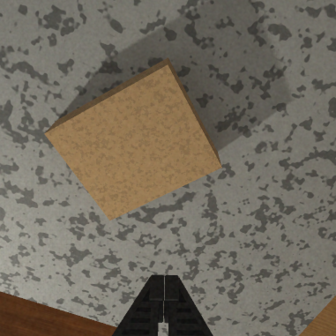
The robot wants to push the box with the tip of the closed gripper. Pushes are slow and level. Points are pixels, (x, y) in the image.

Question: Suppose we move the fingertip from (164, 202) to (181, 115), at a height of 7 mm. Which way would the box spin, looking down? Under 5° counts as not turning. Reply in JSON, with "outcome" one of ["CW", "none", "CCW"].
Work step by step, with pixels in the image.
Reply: In the image, it goes mostly up.
The center of mass is at (137, 143).
The push's line passes right of the center of mass.
Pushing up, right of the center of mass, turns it counterclockwise.
Answer: {"outcome": "CCW"}
